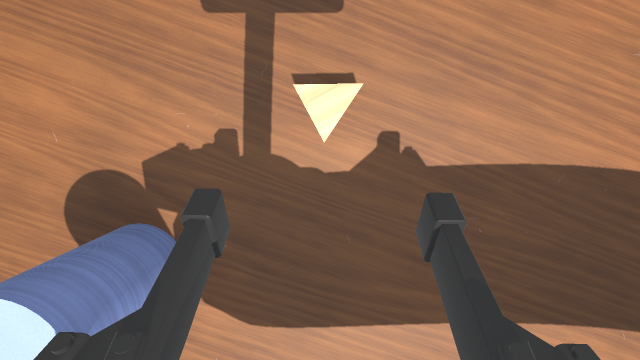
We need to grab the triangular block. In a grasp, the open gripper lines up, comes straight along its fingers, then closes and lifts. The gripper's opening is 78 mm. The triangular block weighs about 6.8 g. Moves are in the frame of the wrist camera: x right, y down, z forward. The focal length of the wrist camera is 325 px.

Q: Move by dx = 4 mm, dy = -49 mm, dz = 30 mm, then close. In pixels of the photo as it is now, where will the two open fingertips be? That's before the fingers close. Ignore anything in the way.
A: (252, 106) and (410, 108)

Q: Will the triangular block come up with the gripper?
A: No.
